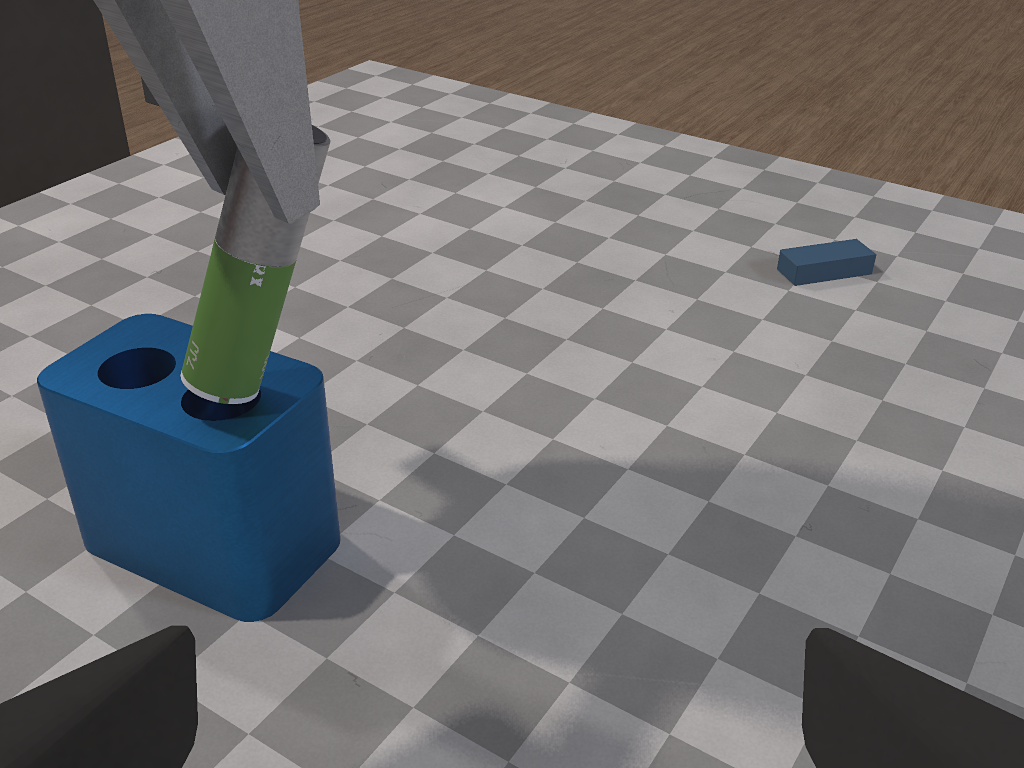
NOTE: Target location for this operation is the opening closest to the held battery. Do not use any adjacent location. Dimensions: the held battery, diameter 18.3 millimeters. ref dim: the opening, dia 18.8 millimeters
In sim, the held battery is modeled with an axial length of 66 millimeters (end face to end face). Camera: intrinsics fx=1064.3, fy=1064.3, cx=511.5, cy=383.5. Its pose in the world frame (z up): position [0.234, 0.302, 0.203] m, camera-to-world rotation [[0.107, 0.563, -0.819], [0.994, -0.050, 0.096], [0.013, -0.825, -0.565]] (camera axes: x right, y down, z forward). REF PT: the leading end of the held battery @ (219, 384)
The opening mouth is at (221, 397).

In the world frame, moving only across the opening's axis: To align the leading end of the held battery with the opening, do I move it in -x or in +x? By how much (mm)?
0.0 mm

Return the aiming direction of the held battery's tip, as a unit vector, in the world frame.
[0.09, -0.34, -0.94]

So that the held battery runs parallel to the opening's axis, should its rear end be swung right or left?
left

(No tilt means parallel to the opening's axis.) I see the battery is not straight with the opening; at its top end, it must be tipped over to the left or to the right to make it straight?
It must be tipped to the left.

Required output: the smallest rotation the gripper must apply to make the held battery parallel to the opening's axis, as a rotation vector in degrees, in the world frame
[20, 5, 0]

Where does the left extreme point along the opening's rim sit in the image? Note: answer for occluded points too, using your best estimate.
(181, 404)

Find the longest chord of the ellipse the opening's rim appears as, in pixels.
80 px

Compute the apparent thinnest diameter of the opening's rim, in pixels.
43 px

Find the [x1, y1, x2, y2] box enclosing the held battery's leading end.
[180, 363, 258, 405]

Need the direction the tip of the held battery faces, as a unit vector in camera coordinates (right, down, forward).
[-0.34, 0.84, 0.42]

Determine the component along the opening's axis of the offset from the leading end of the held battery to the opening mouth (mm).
4.0 mm

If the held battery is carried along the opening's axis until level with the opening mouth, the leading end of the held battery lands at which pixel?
(222, 397)
